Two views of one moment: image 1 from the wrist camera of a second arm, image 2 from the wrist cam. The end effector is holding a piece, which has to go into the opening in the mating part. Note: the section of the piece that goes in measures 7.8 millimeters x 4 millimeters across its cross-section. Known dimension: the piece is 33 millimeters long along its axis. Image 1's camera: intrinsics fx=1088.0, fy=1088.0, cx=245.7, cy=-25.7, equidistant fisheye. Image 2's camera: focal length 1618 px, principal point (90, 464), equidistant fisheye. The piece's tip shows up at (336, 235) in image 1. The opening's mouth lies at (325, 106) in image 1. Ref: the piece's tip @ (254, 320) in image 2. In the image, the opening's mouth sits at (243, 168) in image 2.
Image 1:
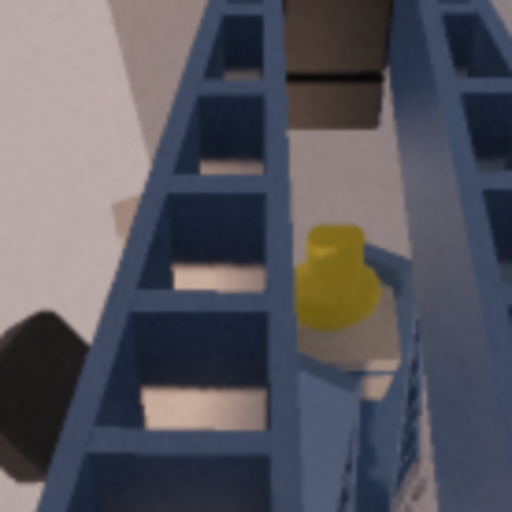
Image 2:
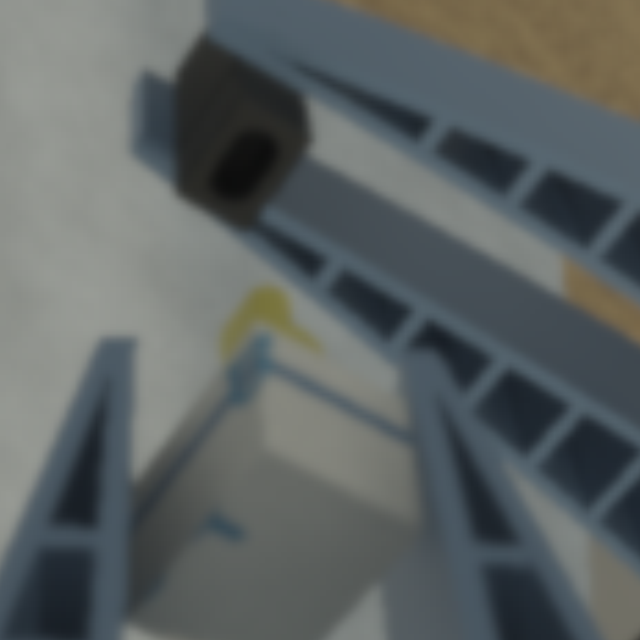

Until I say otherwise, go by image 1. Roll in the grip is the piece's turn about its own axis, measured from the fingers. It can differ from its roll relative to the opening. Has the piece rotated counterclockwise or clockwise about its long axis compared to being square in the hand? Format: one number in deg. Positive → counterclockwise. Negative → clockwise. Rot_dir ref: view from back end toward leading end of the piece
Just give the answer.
-29
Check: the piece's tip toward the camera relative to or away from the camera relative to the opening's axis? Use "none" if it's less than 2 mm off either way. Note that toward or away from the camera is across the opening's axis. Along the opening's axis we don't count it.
none
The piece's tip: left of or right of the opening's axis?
right
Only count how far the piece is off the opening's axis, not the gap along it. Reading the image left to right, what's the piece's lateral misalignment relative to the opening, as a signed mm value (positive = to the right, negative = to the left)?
+2.7 mm
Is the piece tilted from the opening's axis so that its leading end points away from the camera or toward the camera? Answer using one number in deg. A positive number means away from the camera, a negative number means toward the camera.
0
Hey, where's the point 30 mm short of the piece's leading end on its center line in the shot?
(324, 355)
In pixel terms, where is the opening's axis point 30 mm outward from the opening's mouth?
(314, 259)
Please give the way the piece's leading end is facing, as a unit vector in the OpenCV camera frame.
[0.00, -0.79, -0.62]
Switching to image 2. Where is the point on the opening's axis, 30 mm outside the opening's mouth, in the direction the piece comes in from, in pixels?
(256, 337)
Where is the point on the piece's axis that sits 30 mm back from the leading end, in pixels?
(270, 551)
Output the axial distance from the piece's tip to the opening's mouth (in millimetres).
22.4 mm
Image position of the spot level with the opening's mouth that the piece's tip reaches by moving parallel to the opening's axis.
(245, 197)
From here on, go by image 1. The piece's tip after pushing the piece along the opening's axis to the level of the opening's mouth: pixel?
(347, 117)
